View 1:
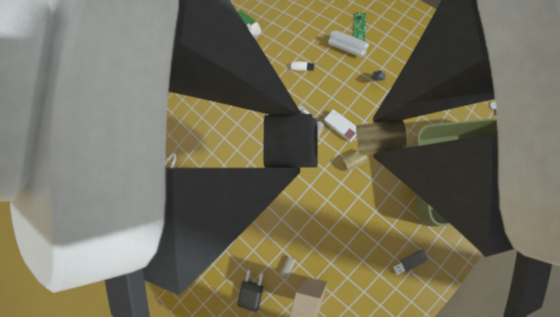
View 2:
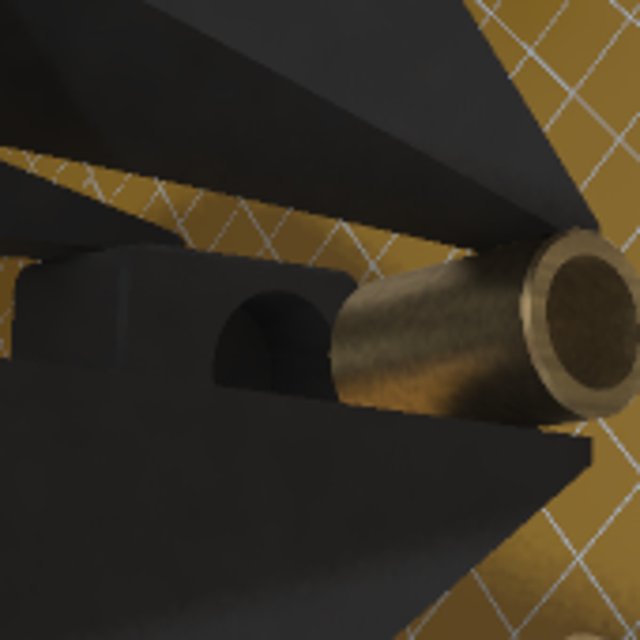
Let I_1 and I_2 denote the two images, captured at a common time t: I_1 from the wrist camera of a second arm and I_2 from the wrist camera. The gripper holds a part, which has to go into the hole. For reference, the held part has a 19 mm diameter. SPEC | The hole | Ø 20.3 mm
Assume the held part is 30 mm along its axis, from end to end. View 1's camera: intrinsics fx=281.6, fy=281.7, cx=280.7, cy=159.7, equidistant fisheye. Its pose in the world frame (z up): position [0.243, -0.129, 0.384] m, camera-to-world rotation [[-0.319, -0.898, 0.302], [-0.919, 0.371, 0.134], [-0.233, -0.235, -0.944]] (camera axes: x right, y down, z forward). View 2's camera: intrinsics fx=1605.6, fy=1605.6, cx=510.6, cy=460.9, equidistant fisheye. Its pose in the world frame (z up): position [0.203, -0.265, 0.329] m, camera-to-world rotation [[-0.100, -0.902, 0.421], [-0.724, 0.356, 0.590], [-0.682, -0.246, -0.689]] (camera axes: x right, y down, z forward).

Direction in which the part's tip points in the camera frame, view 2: [-0.70, 0.09, 0.71]
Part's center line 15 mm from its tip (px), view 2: (490, 343)
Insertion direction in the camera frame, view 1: [-0.97, 0.00, 0.23]
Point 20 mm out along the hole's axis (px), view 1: (347, 140)
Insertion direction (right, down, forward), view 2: [-0.71, -0.02, 0.70]
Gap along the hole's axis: 26.1 mm
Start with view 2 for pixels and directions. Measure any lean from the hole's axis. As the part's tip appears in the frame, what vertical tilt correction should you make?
Tip tilted up
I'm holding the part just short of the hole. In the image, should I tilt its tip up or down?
Up
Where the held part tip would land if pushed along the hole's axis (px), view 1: (315, 140)
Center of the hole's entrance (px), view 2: (279, 371)
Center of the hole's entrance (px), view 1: (315, 140)
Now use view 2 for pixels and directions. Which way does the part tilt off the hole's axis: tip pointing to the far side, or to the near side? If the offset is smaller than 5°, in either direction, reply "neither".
neither
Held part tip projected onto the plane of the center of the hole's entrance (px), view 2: (257, 368)
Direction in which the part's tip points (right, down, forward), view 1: [-0.96, 0.11, 0.24]
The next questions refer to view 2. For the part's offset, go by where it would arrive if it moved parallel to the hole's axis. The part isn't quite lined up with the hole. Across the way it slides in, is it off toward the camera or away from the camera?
toward
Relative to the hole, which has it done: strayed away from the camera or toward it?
toward
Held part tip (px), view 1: (357, 140)
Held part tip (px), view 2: (397, 362)
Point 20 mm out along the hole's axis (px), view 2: (384, 366)
